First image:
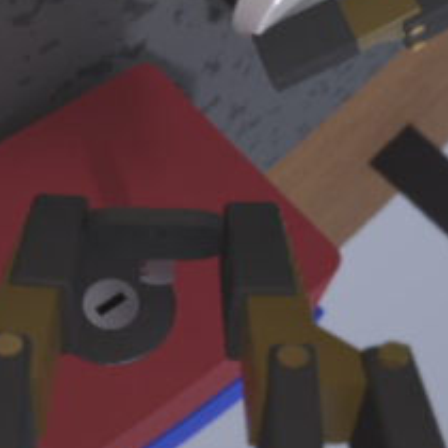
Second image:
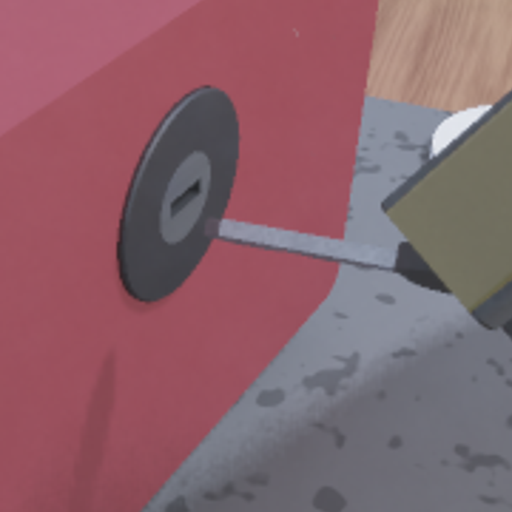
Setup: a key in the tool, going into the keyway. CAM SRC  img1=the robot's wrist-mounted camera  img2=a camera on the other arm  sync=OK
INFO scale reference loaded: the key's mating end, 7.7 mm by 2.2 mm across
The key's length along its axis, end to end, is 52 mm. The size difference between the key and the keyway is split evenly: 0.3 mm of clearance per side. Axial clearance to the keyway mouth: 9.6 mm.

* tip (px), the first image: [157, 280]
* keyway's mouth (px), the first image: [111, 303]
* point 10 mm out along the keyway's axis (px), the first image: [109, 289]
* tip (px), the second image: [208, 227]
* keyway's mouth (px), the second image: [185, 197]
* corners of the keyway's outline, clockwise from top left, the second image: [170, 202], [200, 177], [199, 193], [170, 219]
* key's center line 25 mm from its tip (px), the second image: [393, 262]
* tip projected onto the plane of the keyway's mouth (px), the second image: [146, 204]
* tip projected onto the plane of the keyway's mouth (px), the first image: [156, 294]
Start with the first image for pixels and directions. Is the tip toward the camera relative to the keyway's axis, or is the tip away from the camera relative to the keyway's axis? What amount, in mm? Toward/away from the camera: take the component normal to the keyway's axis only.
away, 2.5 mm
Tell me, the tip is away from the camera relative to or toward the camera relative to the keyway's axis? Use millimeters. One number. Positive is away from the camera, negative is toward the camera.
+2.5
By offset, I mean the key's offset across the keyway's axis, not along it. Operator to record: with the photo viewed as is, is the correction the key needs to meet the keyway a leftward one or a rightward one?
Leftward
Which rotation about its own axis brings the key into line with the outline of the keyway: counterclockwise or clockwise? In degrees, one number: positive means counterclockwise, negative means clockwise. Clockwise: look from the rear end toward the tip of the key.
+40
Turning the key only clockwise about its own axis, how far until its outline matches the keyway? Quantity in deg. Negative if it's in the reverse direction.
-40
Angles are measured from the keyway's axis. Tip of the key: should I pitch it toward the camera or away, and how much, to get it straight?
Toward, 9°
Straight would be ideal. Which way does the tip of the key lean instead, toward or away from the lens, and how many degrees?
Away from the lens, 9°
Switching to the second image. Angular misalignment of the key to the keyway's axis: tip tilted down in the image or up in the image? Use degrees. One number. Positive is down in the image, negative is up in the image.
+9
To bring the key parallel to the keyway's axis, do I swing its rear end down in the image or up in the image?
down
